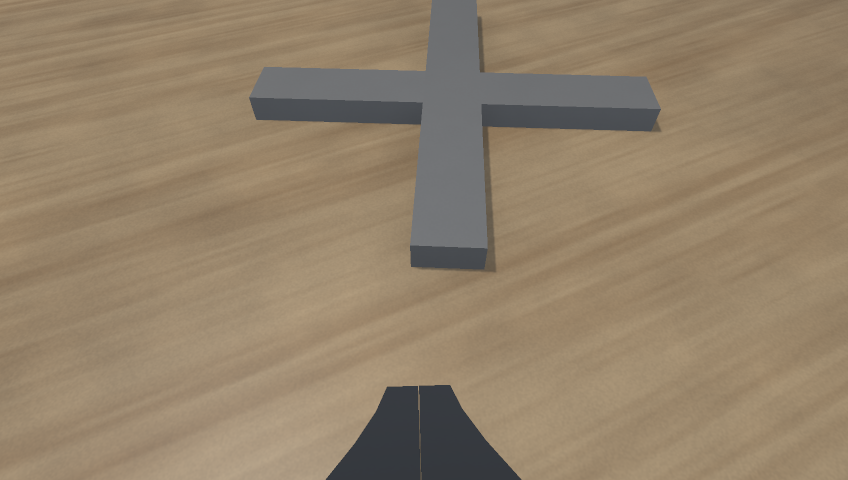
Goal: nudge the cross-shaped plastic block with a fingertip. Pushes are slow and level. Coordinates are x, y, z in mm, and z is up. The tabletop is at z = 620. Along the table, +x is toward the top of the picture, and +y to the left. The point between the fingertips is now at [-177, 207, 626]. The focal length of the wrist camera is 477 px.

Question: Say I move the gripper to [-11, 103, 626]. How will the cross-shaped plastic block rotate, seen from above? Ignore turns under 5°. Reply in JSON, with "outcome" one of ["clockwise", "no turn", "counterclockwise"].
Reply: {"outcome": "counterclockwise"}

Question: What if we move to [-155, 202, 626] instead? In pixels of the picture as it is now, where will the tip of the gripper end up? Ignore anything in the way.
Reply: [438, 329]
